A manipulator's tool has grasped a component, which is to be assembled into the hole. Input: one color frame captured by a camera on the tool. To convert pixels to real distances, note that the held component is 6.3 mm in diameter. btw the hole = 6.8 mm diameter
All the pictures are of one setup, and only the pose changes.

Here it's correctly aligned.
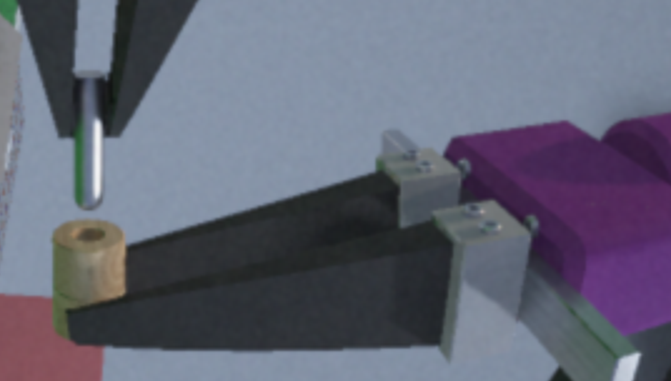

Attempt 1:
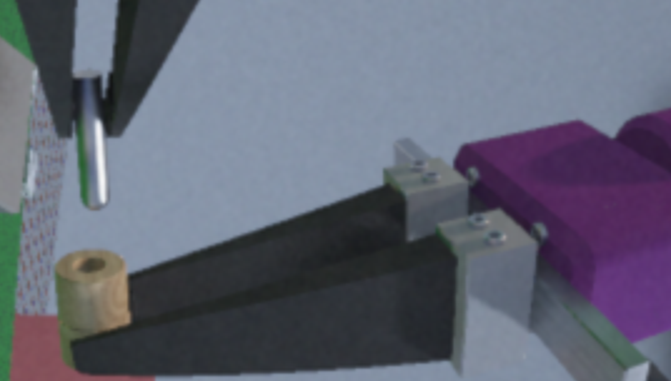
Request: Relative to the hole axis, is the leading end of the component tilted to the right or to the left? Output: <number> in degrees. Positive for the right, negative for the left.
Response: 0
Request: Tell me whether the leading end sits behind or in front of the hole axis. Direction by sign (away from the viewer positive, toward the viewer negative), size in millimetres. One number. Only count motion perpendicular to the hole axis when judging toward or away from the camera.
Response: 1.5
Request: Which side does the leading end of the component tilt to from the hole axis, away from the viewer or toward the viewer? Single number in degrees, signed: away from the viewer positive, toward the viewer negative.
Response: 1
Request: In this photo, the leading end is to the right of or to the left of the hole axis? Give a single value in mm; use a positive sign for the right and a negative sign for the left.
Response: 2.2
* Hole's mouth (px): (89, 264)

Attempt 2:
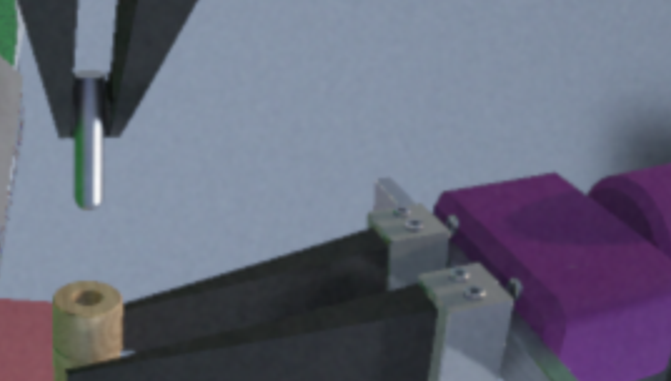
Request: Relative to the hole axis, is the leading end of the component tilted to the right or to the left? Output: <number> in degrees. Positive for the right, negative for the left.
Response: 0
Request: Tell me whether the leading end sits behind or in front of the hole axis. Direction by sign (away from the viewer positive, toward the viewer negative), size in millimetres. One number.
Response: -0.1
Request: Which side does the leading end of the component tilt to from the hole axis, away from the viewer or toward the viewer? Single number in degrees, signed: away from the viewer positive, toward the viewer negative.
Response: 0
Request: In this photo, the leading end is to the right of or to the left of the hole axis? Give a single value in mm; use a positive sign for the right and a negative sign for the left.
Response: 0.1
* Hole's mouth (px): (87, 297)

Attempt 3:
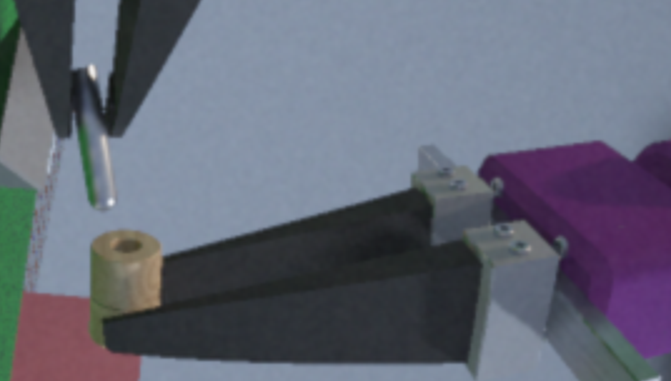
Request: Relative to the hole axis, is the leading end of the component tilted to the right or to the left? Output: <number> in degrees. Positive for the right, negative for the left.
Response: 10
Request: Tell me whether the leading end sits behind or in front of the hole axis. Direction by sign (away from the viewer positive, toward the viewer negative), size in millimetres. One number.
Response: -7.3
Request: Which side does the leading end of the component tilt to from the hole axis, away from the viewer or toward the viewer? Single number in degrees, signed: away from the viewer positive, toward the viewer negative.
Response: -15
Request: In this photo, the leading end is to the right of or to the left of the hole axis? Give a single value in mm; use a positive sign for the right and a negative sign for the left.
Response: -4.7
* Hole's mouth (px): (126, 244)

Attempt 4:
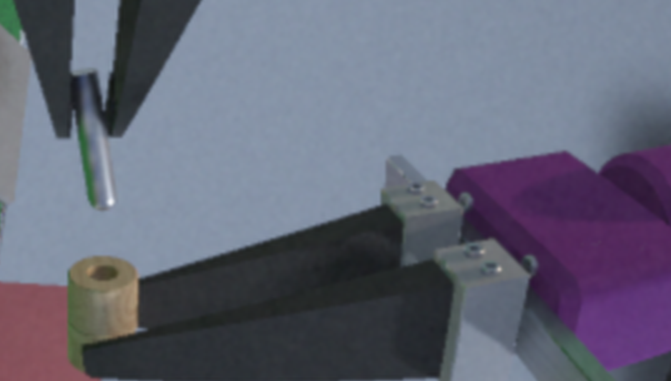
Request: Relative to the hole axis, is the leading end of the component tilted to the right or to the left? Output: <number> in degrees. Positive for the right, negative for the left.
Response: 9
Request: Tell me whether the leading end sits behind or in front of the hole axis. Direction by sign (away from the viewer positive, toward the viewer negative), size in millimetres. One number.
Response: -2.8
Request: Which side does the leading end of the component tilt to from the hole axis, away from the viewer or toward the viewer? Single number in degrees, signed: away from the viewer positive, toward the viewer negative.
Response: -6
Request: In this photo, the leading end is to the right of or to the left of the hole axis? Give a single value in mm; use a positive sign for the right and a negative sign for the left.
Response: 0.1
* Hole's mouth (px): (103, 272)

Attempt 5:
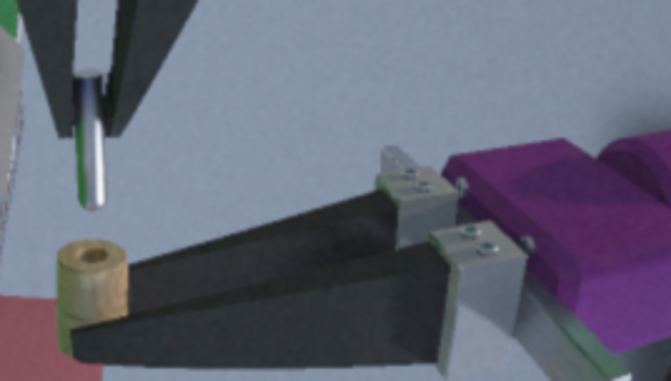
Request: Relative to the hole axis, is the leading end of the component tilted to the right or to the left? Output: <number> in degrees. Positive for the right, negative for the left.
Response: 2
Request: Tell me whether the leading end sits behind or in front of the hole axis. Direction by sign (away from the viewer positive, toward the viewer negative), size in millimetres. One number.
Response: -1.3
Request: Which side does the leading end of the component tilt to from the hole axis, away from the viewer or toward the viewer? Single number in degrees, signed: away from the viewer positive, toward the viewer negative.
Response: -1
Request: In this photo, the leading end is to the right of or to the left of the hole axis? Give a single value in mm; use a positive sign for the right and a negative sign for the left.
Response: 0.1
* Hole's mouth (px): (92, 254)

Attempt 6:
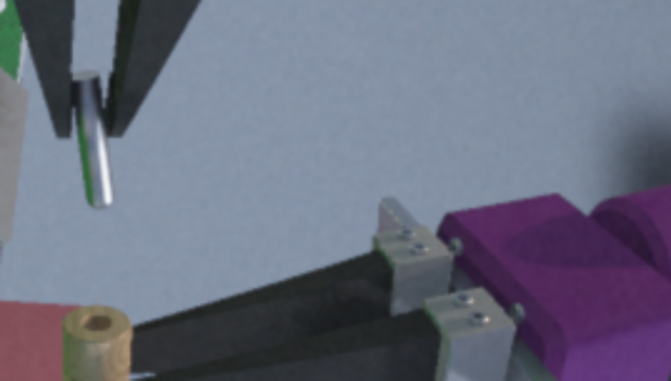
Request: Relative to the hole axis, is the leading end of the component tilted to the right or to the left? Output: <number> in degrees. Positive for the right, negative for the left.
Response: 7
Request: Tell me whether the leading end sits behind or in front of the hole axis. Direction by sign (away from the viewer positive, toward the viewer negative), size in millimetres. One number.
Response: 1.1
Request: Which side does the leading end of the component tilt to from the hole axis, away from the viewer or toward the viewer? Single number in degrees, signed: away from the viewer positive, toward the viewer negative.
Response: 2
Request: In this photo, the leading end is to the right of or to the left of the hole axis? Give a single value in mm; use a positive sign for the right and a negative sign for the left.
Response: 0.7
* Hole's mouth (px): (96, 322)

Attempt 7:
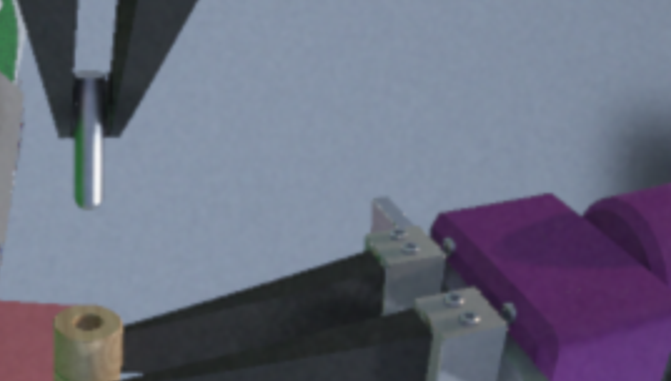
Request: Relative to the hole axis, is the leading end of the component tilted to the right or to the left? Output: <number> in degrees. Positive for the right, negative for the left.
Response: 0
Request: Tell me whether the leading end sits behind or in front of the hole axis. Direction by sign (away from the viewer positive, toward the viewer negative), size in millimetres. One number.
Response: 0.2
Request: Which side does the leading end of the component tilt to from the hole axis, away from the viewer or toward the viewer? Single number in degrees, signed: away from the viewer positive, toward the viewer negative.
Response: 0
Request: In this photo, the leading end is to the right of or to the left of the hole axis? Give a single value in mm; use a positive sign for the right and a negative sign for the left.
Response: 0.0
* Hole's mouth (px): (87, 321)
